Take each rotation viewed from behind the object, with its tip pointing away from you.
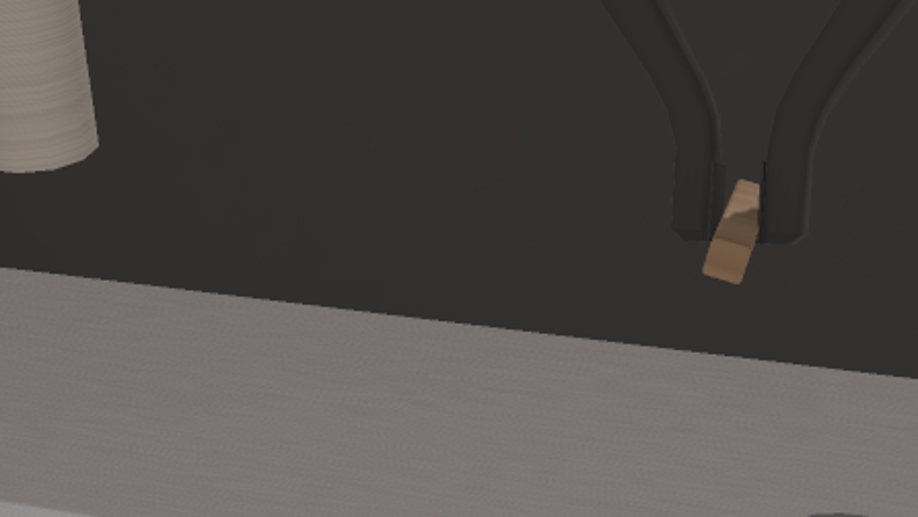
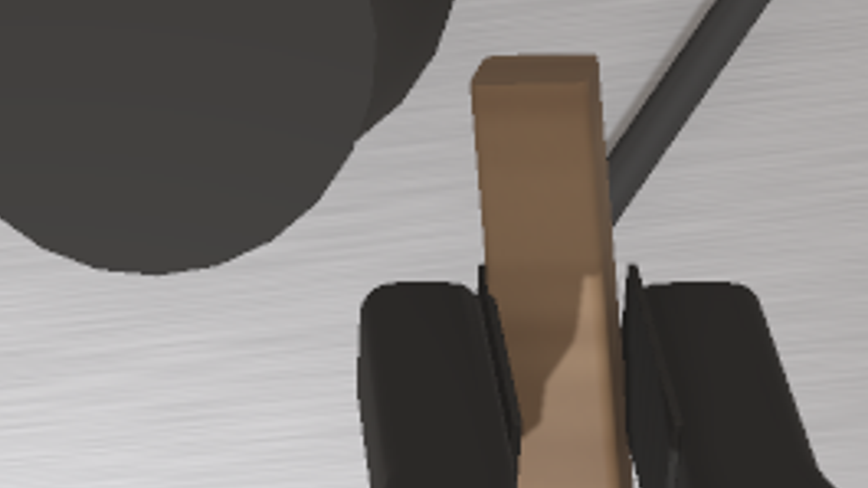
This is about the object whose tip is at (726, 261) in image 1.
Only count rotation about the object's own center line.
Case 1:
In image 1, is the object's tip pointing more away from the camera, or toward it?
toward
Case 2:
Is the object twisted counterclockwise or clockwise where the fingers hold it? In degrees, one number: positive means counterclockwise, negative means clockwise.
17
